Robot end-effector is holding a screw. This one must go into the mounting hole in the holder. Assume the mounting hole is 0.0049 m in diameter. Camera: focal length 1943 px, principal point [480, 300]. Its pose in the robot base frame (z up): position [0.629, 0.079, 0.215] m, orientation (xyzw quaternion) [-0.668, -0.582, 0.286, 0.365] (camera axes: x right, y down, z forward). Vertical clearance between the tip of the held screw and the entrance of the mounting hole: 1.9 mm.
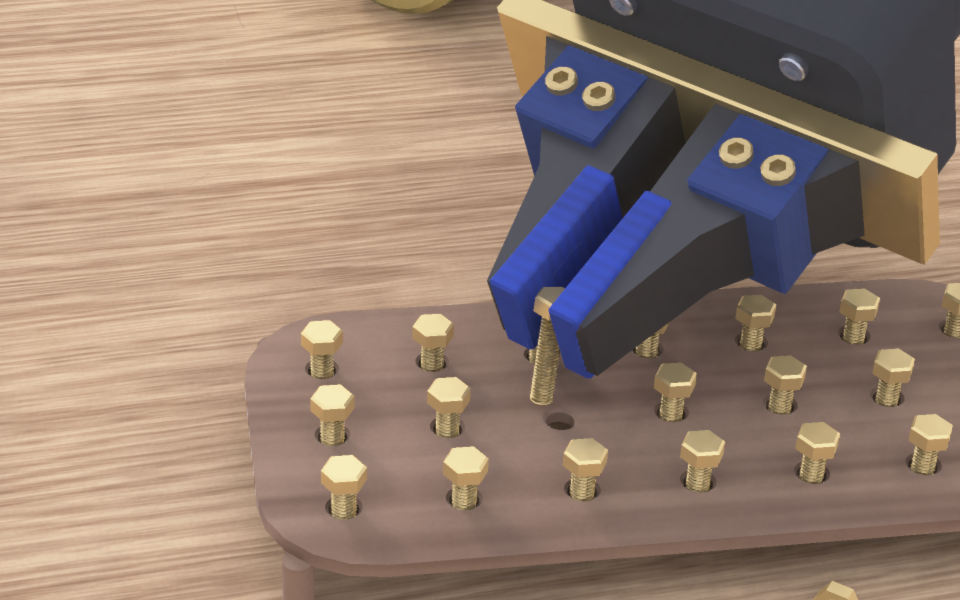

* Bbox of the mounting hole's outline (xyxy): [546, 410, 574, 428]

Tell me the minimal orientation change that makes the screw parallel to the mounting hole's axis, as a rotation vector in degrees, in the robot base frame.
[5, 5, 0]

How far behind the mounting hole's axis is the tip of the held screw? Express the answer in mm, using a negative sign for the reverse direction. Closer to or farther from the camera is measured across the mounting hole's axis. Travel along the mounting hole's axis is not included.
2.4

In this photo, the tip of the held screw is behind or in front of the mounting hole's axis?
Behind
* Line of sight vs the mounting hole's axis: 52°
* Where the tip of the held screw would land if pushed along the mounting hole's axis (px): [540, 408]
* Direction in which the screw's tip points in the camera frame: [-0.11, 0.87, 0.49]
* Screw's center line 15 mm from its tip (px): [552, 323]
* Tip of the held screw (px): [541, 399]
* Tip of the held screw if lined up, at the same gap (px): [561, 410]

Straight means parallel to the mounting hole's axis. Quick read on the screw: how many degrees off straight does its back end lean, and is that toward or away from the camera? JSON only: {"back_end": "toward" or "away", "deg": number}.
{"back_end": "away", "deg": 6}

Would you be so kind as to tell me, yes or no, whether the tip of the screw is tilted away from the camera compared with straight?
No
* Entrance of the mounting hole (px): [560, 419]
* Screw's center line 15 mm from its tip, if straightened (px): [546, 327]

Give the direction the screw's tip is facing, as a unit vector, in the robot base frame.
[0.08, -0.08, -0.99]

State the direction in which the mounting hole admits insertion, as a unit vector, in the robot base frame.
[0.00, 0.00, -1.00]

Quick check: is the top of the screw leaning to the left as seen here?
No.
